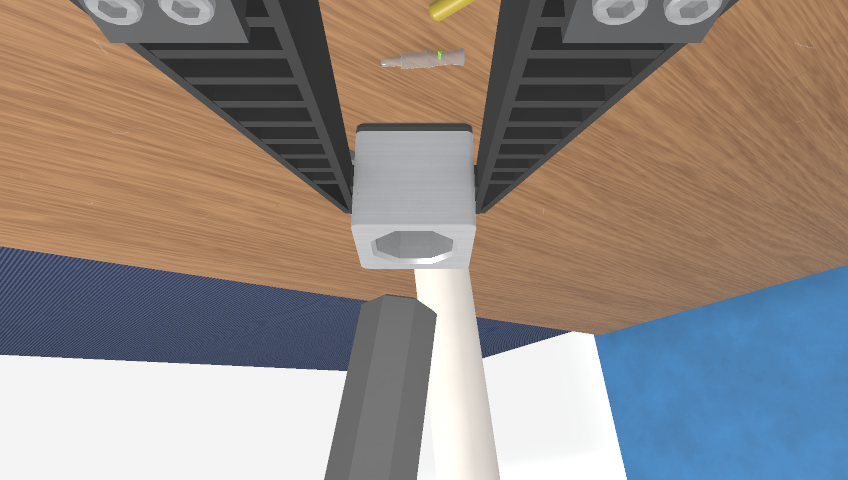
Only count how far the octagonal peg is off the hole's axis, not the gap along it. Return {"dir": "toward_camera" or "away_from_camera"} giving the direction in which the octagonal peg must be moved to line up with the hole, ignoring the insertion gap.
{"dir": "toward_camera"}
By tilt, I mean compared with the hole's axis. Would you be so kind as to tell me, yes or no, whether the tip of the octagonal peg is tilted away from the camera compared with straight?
Yes
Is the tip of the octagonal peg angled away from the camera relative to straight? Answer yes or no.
yes
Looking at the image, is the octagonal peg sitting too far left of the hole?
Yes
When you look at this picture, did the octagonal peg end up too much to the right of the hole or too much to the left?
left
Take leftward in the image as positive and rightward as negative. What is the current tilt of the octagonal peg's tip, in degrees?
-7°
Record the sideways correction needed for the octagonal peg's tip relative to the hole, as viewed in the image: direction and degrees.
Left, 7°
